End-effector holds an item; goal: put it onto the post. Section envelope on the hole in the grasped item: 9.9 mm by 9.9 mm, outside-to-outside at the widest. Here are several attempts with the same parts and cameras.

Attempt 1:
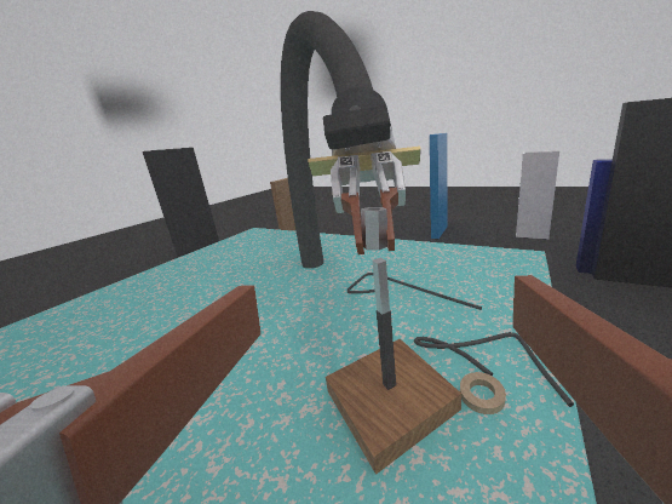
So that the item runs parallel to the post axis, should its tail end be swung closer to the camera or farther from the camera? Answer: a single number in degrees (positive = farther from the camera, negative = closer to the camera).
-4

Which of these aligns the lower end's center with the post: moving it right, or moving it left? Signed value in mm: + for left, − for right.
-2.8
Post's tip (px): (379, 260)

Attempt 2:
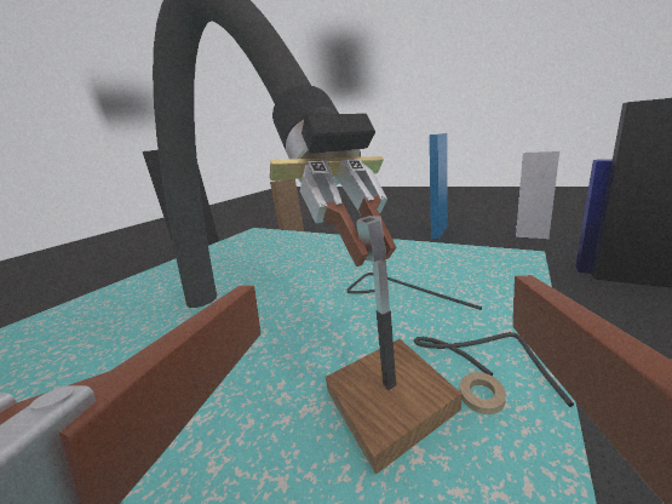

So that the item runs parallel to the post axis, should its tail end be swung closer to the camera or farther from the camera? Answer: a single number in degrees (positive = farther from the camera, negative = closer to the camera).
+1

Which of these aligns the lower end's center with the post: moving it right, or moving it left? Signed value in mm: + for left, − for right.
-3.2

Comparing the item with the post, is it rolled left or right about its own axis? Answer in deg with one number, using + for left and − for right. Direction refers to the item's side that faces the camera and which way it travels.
+5
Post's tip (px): (379, 260)

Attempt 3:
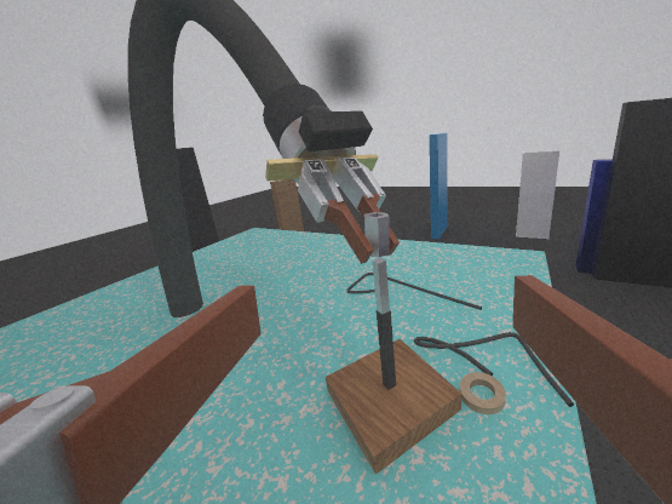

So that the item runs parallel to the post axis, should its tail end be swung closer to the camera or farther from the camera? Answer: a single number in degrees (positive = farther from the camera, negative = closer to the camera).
-2

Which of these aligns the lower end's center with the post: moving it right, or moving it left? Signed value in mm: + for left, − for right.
-1.0

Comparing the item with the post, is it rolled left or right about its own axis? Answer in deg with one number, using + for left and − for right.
-5
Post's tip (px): (379, 260)

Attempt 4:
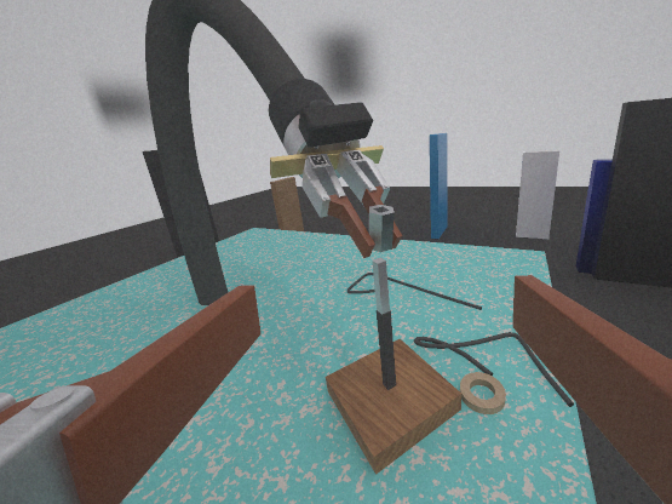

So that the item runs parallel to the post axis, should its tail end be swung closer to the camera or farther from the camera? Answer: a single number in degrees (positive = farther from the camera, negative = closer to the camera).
+9

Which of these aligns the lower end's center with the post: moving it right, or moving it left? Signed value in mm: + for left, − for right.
+2.0

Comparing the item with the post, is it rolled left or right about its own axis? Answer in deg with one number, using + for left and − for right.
0
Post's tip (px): (379, 260)

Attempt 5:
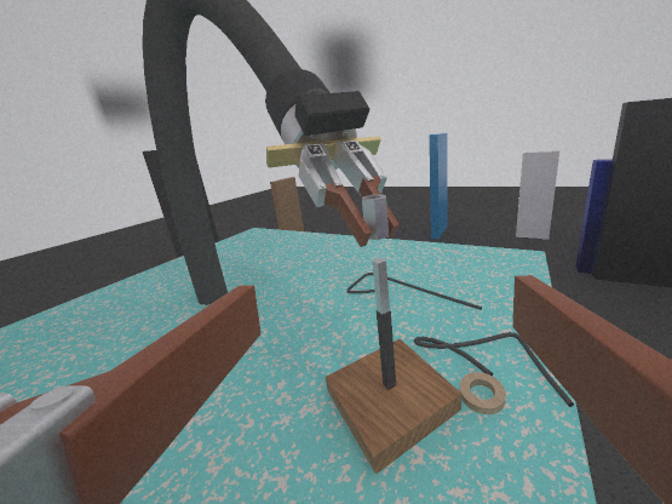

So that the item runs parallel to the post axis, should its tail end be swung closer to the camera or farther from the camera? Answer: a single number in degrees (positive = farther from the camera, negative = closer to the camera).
0

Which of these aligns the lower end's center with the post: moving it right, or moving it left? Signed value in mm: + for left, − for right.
0.0

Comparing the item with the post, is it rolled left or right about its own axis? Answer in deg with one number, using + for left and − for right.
0
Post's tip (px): (379, 260)

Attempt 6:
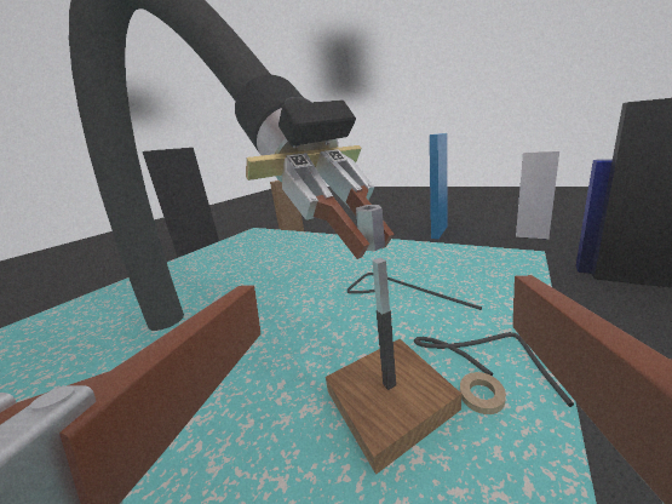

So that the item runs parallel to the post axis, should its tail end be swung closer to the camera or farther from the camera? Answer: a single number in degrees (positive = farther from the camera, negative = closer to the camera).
0

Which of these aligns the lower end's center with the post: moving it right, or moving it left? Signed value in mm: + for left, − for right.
-4.9

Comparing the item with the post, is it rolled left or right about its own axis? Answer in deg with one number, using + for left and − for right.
-10
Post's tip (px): (379, 260)

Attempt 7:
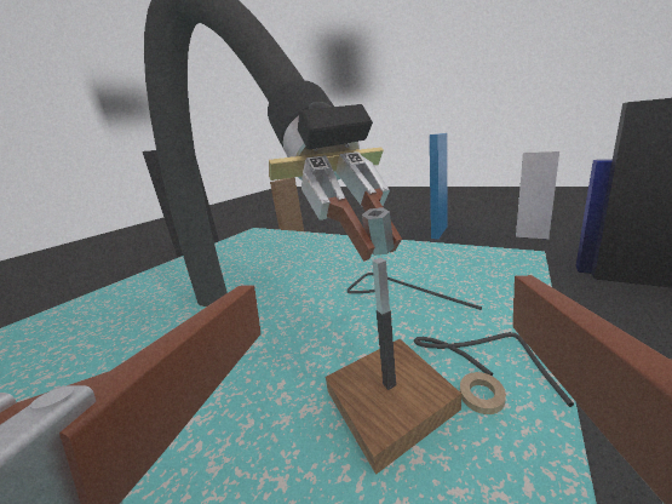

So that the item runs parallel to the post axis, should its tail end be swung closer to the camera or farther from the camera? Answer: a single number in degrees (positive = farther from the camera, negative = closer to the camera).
+10

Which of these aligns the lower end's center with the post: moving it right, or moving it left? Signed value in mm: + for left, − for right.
+2.5

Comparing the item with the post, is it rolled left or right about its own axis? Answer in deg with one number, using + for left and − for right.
-25
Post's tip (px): (379, 260)

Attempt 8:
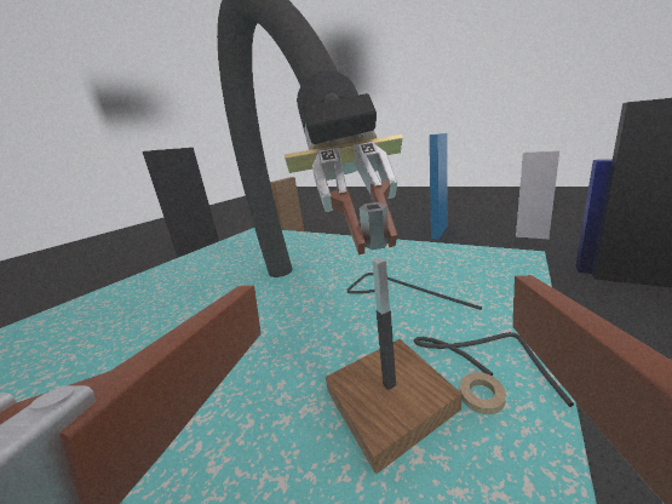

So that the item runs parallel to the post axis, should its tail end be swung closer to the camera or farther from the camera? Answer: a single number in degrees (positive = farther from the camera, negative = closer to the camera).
+7

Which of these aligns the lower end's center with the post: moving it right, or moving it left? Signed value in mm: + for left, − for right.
-1.7

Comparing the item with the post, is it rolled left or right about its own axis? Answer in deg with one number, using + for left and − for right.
+22
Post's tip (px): (379, 260)
